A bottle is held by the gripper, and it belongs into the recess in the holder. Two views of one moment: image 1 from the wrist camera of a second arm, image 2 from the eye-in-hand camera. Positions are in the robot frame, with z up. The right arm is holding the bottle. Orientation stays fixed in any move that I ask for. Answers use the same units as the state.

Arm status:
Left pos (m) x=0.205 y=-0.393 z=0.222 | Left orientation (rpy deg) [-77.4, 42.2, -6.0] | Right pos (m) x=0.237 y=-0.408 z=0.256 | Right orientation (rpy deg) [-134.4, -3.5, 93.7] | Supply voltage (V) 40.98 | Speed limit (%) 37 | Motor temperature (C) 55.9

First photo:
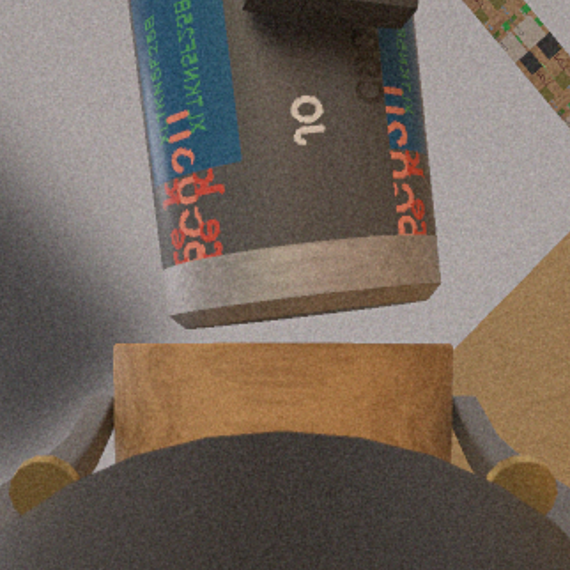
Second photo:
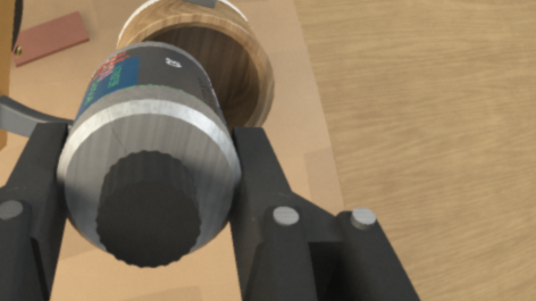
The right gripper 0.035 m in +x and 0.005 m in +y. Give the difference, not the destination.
x=0.035 y=0.005 z=0.000

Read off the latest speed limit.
37%
